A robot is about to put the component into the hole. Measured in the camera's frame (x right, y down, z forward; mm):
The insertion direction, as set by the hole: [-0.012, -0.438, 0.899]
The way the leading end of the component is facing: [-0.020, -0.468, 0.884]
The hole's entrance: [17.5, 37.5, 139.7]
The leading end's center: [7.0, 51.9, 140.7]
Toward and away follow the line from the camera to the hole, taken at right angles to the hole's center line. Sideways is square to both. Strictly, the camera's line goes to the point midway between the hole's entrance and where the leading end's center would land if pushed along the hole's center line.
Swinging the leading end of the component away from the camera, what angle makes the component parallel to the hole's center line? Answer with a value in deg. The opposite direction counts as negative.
2

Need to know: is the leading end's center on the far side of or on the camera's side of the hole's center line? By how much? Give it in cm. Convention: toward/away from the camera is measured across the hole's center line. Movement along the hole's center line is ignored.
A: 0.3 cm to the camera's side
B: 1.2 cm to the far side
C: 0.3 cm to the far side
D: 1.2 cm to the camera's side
B

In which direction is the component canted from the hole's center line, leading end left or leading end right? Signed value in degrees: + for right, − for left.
0

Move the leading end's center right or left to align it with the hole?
right
